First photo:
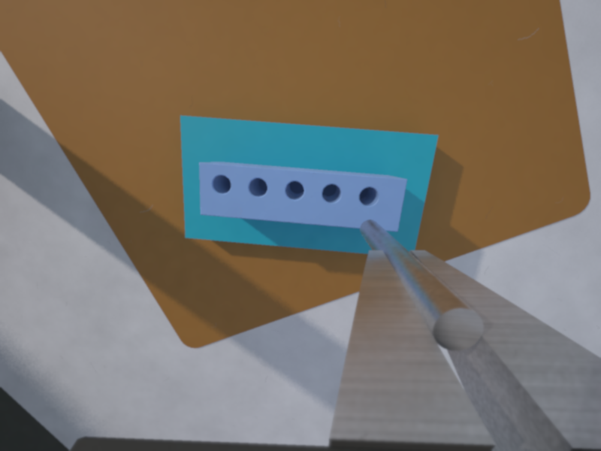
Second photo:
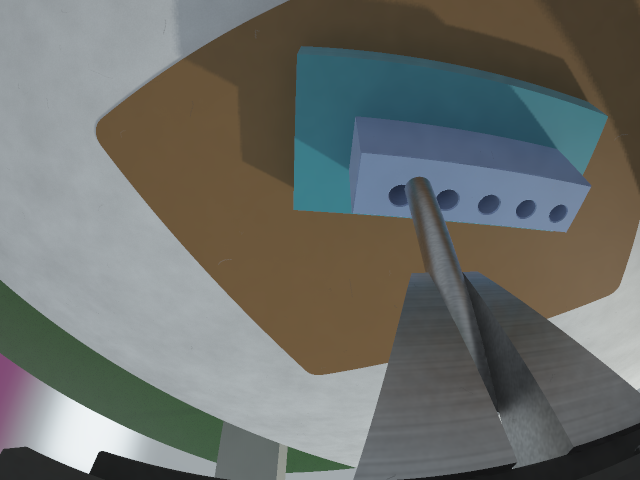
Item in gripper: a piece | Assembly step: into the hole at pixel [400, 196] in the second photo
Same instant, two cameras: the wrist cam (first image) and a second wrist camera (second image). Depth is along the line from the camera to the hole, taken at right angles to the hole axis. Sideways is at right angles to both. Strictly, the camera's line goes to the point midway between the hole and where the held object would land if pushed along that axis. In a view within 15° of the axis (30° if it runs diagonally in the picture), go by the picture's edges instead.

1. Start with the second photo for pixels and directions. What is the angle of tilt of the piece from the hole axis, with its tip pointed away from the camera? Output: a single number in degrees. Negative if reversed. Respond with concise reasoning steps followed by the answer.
If it were straight, the piece would be seen about 36° from end-on
It's seen about 37° from end-on
Its back end leans 37 - 36 = 1° away from the camera, so its tip points towards the camera
Answer: -1
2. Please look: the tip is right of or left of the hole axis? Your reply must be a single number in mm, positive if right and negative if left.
7.2
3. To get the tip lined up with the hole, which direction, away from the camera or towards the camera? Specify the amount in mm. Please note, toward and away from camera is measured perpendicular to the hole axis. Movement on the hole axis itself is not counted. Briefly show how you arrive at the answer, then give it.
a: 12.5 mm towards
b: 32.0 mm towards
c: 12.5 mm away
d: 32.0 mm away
The second photo: tip at [418, 188], hole at [400, 196]
The first photo: tip at [369, 228], hole at [369, 196]
Let g be the gap along the axis, d the offset away from the second photo's camera, and s the offset to the right in the second photo
s ≈ 7.2 mm
In the second photo it looks -1.2 mm out along the axis: 0.59 g + 0.81 d - 0.03 s = -1.2
In the first photo it looks 9.7 mm out along the axis: 0.26 g - 0.78 d - 0.57 s = 9.7
Solving: g = 15.5 mm, d = -12.5 mm
Answer: c
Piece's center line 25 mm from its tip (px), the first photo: [382, 244]
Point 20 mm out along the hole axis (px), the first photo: [378, 202]
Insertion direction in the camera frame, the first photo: [0.05, -0.25, 0.97]
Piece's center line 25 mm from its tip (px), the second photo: [433, 235]
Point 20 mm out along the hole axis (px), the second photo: [408, 227]
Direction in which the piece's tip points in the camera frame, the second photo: [0.03, -0.68, 0.73]
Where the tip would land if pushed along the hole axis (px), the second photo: [410, 166]
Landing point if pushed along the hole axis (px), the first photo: [363, 221]
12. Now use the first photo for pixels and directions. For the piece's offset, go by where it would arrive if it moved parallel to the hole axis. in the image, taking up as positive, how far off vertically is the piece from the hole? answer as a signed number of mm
-14.3 mm
